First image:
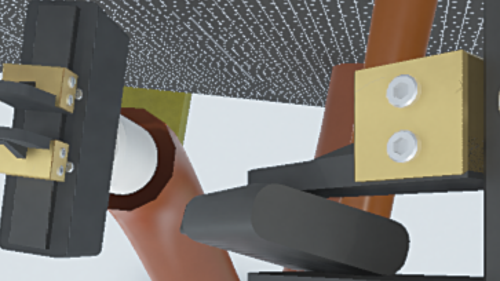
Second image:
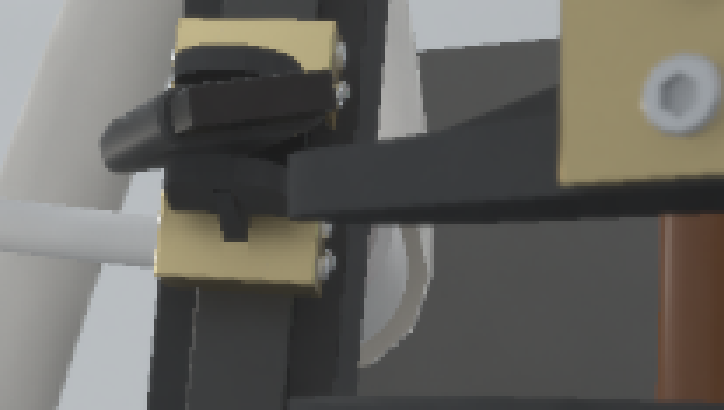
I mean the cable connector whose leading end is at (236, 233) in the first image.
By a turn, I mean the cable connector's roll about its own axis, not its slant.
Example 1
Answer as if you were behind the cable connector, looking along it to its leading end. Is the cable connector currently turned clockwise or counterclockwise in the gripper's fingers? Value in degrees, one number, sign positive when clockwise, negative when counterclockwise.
16
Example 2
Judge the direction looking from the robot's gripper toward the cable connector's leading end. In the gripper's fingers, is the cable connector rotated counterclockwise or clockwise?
clockwise
